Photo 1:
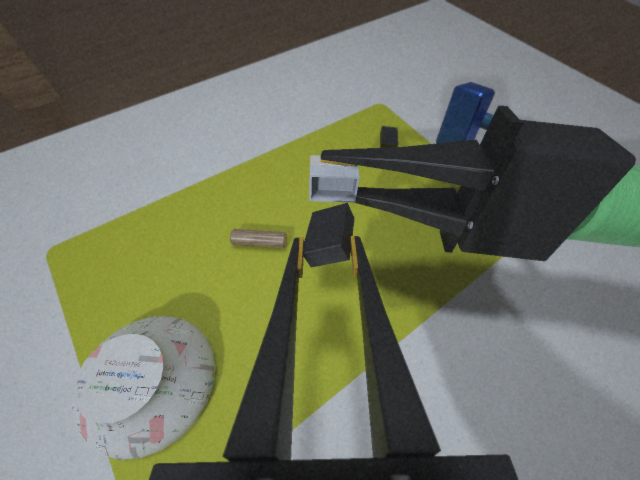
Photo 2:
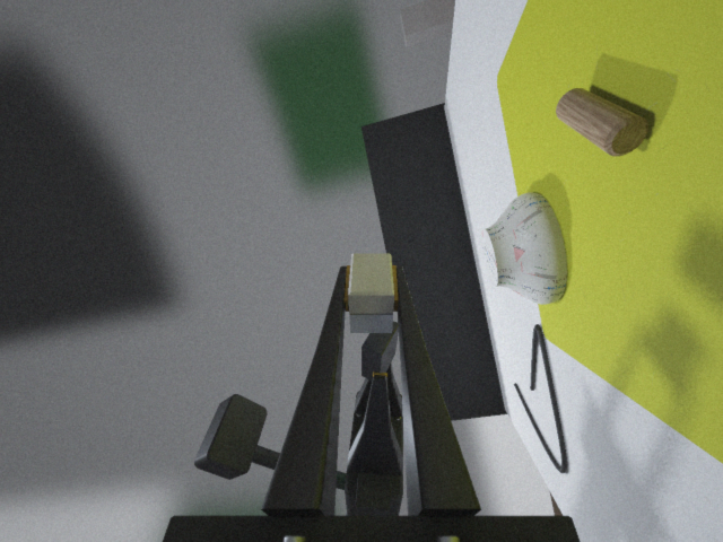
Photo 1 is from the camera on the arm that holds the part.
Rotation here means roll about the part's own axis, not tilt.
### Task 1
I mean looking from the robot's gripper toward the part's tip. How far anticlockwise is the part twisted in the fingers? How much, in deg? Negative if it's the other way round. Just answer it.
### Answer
+23
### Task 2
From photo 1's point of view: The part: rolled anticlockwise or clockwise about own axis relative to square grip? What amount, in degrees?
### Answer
23 deg anticlockwise
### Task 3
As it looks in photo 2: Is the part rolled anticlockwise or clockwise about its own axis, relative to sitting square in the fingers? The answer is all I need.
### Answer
clockwise
